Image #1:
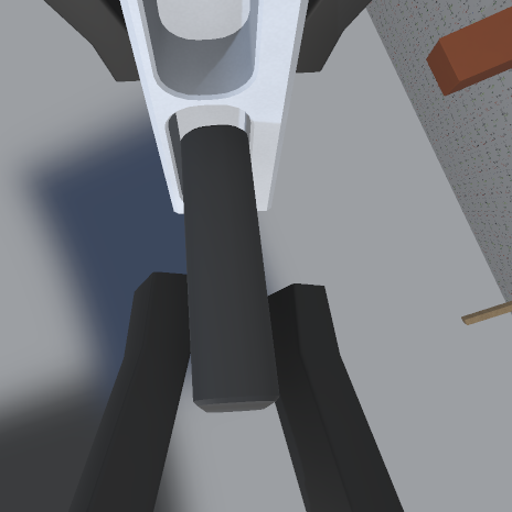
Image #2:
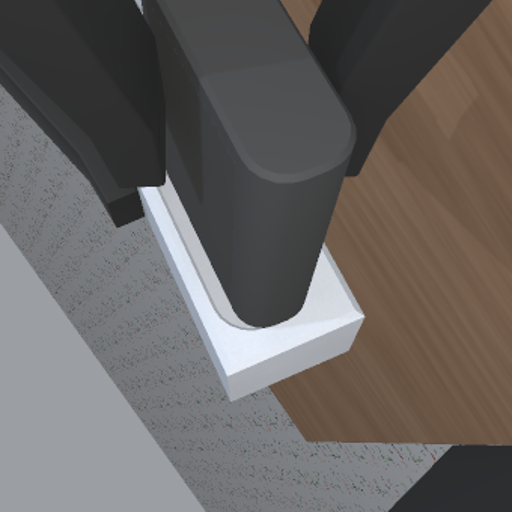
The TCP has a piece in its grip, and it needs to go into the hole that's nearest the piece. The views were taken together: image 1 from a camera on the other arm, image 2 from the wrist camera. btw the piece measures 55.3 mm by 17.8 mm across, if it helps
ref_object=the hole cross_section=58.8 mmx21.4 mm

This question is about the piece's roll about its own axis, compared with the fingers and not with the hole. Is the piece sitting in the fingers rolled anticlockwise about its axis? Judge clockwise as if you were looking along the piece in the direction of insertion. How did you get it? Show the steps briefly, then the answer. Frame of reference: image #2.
Across its leading end, its midline runs from [202, 239] to [261, 214]
Square in the fingers, that would run from [199, 227] to [264, 226]
So it's rolled about 23° anticlockwise
Answer: Yes
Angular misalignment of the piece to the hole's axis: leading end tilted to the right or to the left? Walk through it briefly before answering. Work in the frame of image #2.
Leading end at [232, 227]
50 mm back along its center line: [236, 91]
If it were straight, that would be at [224, 95]
The difference has a component of 12.4 px to the right
At about 5.75 px/mm, that's 12.4 / 5.75 = 2.2 mm
Its rear end leans asin(2.2 / 50) = 3° that way, so its leading end points to the left
Answer: Left
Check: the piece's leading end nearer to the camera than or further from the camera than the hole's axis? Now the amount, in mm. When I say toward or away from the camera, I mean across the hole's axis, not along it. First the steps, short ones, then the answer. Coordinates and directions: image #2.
Image #2: leading end at [232, 227], hole at [222, 219]
Image #1: leading end at [216, 174], hole at [212, 165]
Let g be the gap along the axis, d the offset away from image #2's camera, and s the offset to the right in image #2
s ≈ 2.3 mm
In image #2 it looks -2.1 mm out along the axis: 0.47 g + 0.88 d - 0.01 s = -2.1
In image #1 it looks 2.7 mm out along the axis: 0.88 g - 0.46 d + 0.16 s = 2.7
Solving: g = 1.1 mm, d = -3.0 mm
Answer: 3.0 mm nearer
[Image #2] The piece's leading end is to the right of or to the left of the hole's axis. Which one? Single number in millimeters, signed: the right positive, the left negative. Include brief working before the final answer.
Leading end at [232, 227], hole at [222, 219]
Gap along the axis ≈ 1.1 mm
Pushed straight in, it lands at [232, 229]
Its miss has a component of 9.2 px to the right
Scale that way ≈ 4.06 px/mm
Offset = 9.2 / 4.06 = 2.3 mm
Answer: 2.3
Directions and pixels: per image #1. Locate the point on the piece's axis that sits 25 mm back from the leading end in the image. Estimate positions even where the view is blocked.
[222, 253]
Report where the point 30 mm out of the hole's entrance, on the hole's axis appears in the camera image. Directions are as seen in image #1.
[214, 263]
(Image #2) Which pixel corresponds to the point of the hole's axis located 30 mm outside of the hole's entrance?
[216, 150]
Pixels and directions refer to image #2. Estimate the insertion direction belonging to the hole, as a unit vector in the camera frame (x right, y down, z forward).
[0.10, 0.31, 0.94]
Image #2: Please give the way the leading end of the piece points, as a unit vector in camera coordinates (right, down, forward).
[0.06, 0.33, 0.94]
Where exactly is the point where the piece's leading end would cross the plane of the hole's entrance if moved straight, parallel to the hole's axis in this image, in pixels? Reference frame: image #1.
[216, 171]
